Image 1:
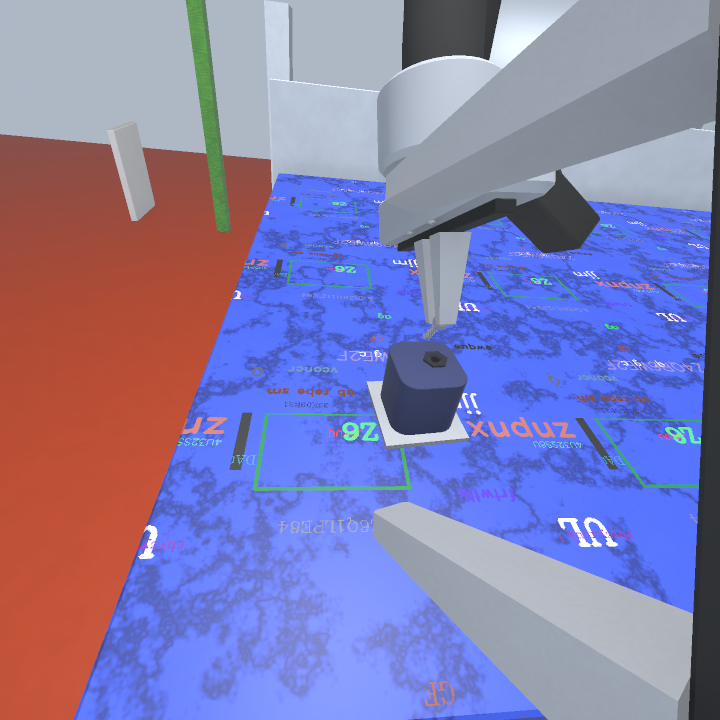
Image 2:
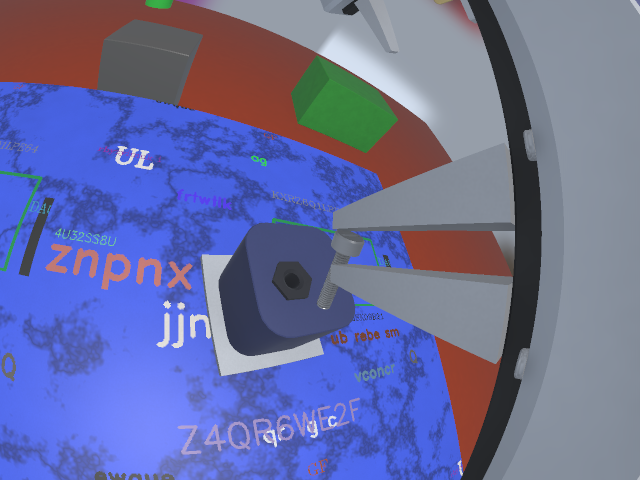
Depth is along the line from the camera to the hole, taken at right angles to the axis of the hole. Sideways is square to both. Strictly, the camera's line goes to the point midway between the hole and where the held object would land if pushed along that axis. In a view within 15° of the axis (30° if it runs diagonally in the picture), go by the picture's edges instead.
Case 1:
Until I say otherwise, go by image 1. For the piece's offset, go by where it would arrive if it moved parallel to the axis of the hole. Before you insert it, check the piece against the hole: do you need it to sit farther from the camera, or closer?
Closer

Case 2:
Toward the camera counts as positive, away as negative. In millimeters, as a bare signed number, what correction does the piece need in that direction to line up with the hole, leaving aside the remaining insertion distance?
10

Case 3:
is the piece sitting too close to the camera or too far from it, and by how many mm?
too far from the camera, 10 mm

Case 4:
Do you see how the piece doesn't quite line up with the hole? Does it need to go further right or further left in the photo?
It needs to go further right.

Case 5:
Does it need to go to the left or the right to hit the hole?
right

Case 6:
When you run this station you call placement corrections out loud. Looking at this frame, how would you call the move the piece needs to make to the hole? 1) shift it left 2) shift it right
2

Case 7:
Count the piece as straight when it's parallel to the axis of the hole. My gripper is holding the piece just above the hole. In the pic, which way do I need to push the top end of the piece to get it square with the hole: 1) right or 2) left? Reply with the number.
2

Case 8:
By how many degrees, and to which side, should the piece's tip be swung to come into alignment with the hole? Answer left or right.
15.5 degrees, right

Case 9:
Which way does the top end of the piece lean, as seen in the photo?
Right

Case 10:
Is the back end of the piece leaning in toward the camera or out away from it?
toward

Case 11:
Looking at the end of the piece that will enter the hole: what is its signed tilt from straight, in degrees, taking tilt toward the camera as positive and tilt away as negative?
-28.0°
